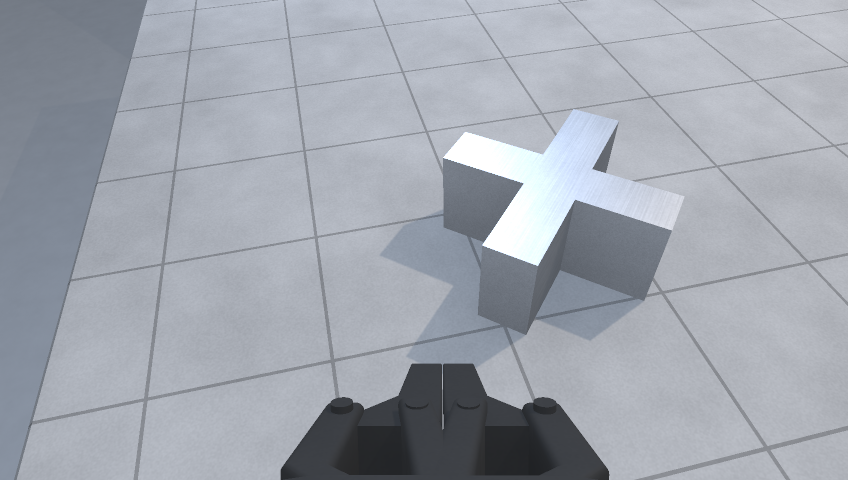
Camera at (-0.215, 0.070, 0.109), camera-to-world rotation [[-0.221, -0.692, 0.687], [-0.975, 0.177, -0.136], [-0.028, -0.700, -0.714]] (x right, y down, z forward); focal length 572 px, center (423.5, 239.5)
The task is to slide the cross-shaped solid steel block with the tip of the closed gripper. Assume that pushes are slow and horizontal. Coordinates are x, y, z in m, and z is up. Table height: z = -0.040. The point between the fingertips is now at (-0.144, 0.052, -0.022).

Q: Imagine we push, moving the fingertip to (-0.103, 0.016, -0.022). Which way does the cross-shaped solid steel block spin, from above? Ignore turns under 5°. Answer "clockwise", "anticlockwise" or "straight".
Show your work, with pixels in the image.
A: The push goes from (442, 398) to (524, 256).
In the image, it goes mostly up.
The center of mass is at (551, 213). Projected to the push's height, it's at (552, 209).
The push's line passes through the center of mass.
Pushing up, through the center of mass, slides it with almost no turn.
Answer: straight
